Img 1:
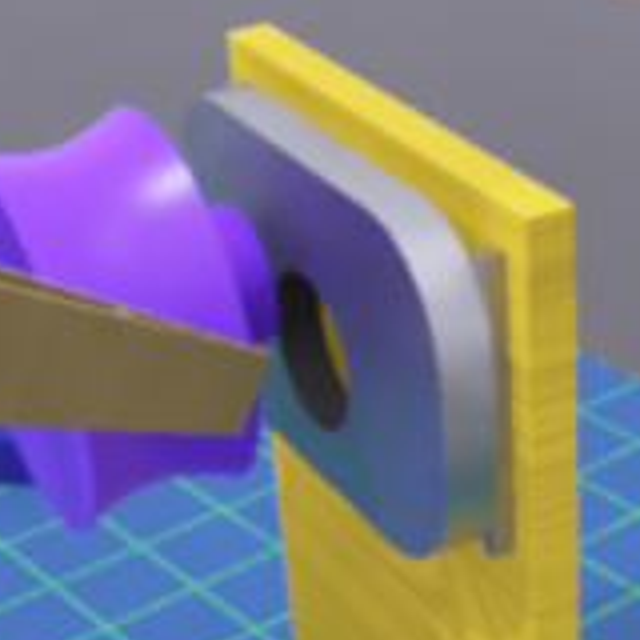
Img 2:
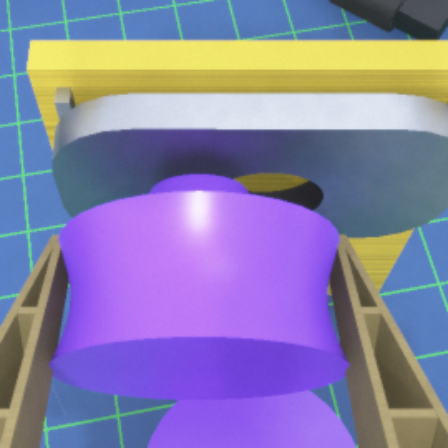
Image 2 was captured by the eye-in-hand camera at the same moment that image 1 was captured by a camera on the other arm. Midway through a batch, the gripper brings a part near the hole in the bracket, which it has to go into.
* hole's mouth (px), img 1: (310, 351)
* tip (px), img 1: (247, 274)
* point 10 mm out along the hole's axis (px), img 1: (248, 368)
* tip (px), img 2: (199, 194)
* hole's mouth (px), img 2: (266, 199)
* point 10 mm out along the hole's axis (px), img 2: (268, 240)
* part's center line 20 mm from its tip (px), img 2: (199, 286)
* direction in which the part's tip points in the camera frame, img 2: [0.00, -0.88, 0.47]
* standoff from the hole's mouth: 2.7 mm
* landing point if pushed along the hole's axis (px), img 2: (199, 183)
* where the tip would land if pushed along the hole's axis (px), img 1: (263, 270)

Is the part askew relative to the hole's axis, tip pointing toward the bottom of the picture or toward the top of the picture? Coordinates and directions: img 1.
up

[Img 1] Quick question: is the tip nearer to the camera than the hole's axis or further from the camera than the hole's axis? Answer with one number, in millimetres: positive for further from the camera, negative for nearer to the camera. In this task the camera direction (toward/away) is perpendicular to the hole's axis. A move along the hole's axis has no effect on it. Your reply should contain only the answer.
10.0

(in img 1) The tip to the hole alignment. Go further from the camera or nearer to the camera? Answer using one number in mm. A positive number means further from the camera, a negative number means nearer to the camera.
-10.0

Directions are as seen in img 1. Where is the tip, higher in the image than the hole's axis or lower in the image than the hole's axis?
higher

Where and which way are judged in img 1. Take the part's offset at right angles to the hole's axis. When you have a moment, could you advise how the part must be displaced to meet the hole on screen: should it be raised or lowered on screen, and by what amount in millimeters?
Lowered, 13.5 mm

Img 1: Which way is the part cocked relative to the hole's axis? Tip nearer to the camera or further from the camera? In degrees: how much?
1° nearer
